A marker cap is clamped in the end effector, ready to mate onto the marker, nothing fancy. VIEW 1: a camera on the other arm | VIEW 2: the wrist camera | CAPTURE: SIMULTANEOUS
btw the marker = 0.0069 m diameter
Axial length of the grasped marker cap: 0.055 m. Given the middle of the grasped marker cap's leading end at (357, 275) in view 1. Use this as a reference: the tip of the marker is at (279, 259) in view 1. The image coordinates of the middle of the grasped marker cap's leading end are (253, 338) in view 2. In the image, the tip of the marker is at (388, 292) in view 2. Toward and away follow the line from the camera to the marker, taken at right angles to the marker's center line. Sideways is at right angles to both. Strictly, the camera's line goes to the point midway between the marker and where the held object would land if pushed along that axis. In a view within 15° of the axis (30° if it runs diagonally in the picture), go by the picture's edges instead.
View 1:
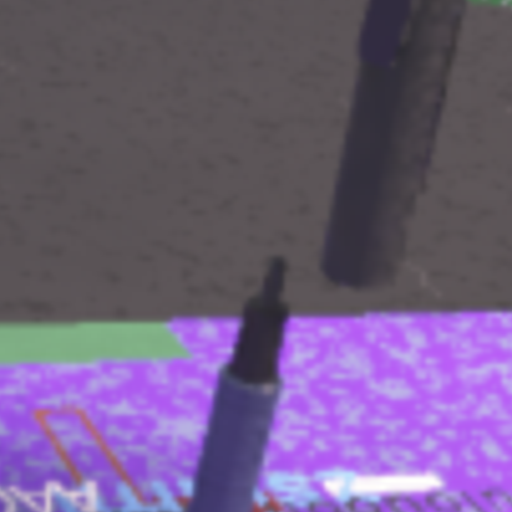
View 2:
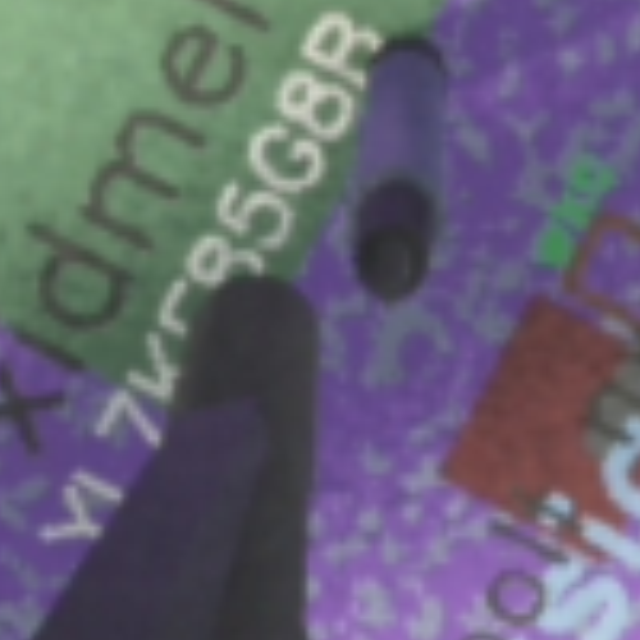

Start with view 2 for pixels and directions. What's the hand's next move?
Tilt the marker cap's tail end 3° left, pivoting on its leading end. Move the marker cap 0.97 cm right and 0.48 cm to the near side. Then push it straight on.
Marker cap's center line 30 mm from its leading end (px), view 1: (403, 57)
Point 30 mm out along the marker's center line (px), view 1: (329, 48)
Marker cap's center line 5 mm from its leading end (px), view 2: (249, 363)
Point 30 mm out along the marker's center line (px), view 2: (374, 468)
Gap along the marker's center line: 0.11 cm
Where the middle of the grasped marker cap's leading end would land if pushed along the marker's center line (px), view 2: (254, 332)
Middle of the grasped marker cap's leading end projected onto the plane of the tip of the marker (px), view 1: (355, 282)
